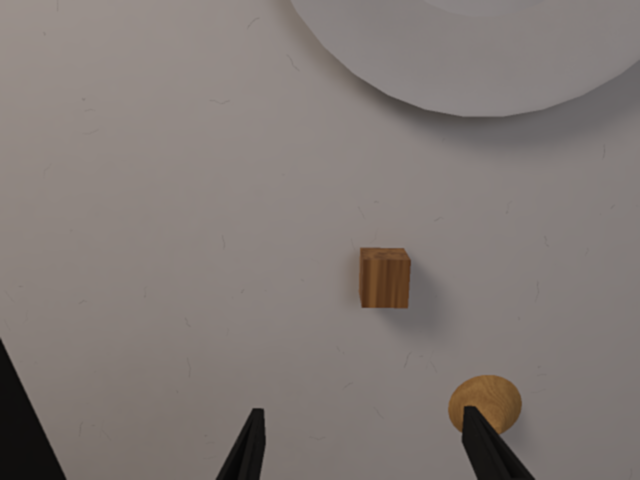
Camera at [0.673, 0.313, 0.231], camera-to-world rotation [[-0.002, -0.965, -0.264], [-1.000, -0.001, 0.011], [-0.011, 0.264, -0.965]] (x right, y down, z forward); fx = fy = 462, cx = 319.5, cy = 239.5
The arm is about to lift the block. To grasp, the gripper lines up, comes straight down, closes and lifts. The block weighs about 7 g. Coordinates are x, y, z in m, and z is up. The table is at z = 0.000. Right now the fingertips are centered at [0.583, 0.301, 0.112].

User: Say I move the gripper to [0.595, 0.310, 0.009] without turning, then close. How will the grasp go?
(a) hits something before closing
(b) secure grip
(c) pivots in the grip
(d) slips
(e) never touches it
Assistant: a

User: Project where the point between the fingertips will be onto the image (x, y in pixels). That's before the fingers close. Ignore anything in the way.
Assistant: [329, 273]

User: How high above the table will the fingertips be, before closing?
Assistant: 0.009 m
